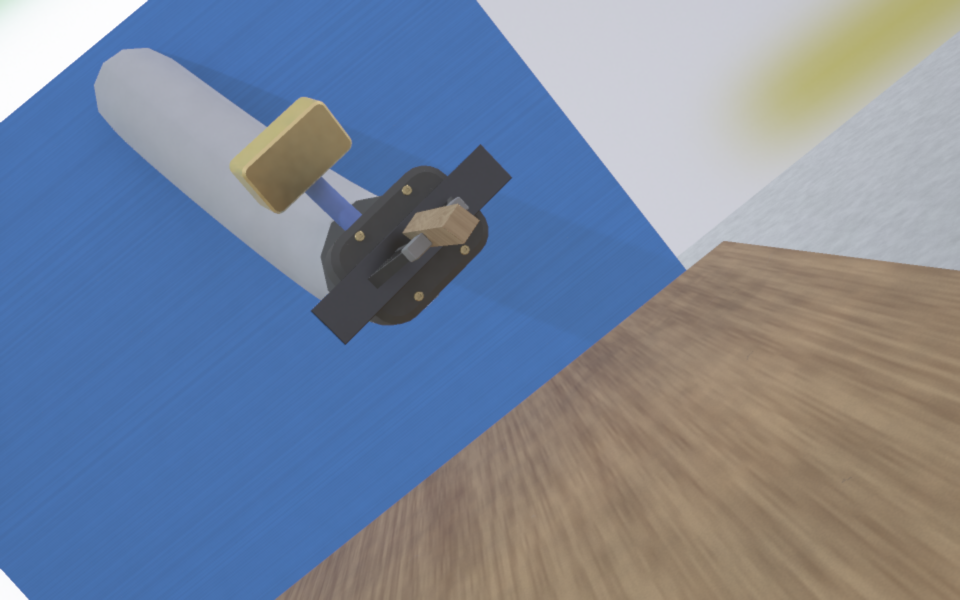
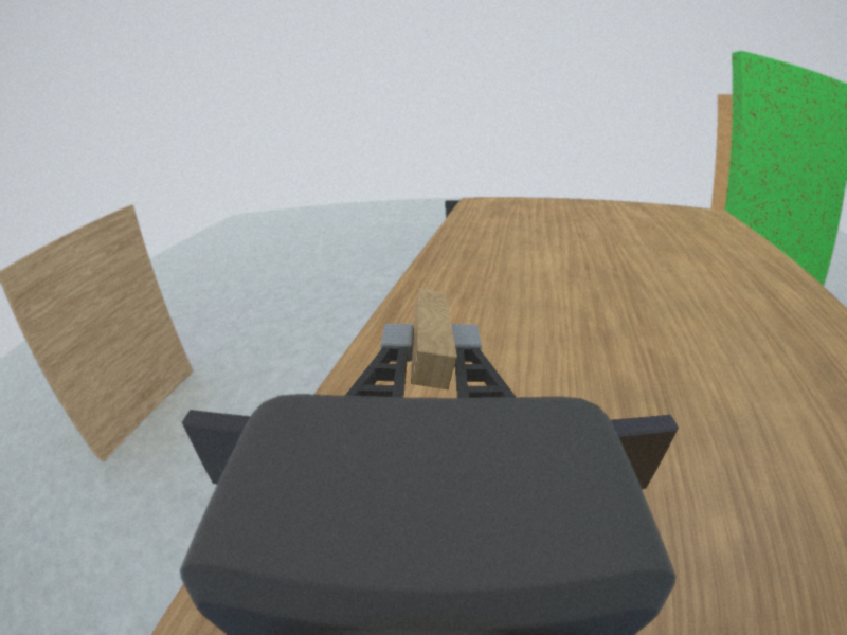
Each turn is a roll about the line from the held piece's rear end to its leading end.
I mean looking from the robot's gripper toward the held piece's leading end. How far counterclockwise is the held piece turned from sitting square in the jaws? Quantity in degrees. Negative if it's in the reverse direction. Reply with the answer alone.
-10.8

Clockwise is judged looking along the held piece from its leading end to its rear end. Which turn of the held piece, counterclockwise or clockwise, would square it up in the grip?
Clockwise

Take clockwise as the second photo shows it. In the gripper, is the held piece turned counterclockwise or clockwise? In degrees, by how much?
Clockwise, 10.8°
